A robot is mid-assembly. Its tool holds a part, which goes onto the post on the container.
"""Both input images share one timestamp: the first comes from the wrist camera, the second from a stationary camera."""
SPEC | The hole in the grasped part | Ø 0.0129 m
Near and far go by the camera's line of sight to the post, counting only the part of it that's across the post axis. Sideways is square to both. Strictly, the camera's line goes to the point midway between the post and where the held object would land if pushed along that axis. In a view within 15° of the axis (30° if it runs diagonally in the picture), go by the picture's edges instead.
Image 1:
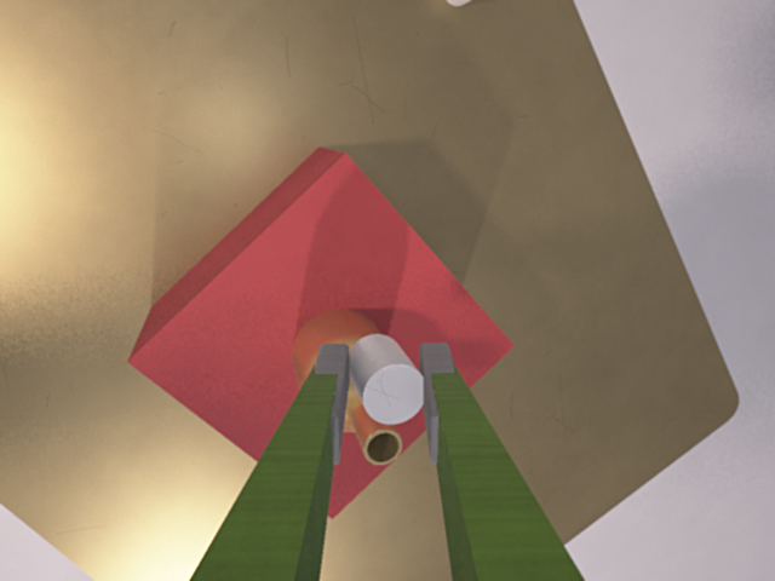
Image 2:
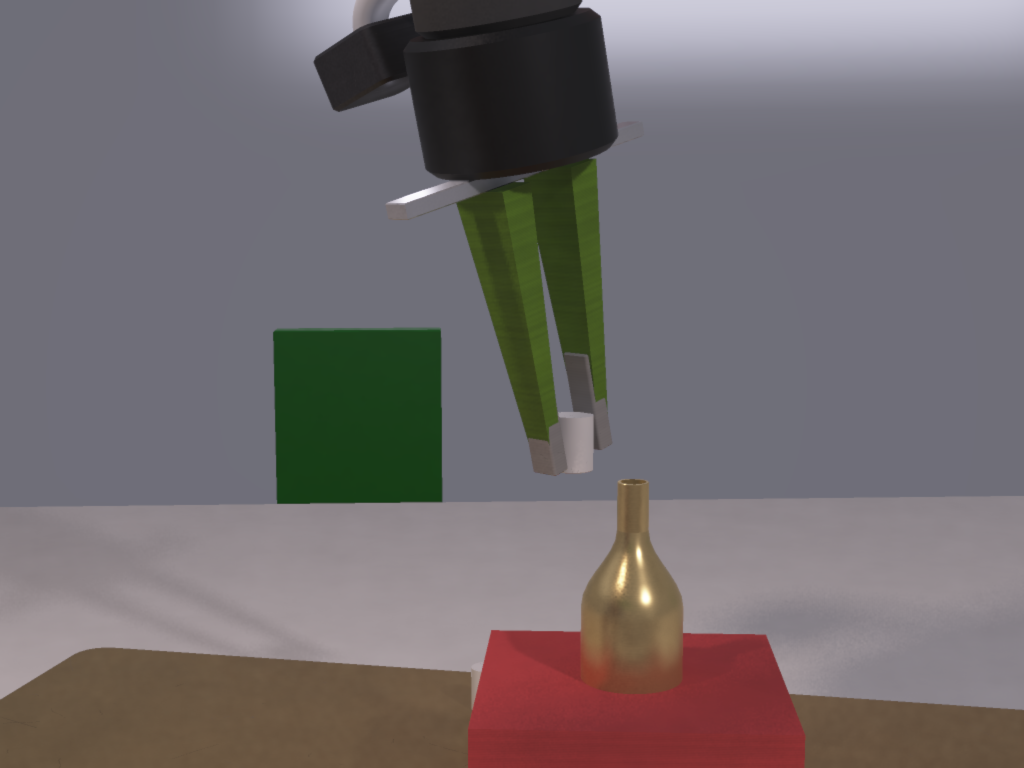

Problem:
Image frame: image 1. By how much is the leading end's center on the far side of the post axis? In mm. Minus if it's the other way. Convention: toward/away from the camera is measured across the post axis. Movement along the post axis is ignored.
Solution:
-27.6
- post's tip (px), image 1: (383, 447)
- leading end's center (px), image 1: (374, 361)
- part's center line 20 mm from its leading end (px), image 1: (393, 391)
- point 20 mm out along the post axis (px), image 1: (401, 486)
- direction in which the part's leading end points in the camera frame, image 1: [-0.26, -0.28, 0.92]
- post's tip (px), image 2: (633, 481)
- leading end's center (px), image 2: (572, 469)
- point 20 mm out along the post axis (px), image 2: (633, 430)
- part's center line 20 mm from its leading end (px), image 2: (572, 419)
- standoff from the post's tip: 1.1 mm
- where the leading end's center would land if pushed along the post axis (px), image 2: (572, 472)
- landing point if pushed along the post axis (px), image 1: (373, 359)

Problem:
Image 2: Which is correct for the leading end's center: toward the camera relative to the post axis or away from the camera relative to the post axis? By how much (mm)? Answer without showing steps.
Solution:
away, 17.0 mm

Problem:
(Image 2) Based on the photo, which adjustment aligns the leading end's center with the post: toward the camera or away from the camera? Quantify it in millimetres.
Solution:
toward, 17.0 mm
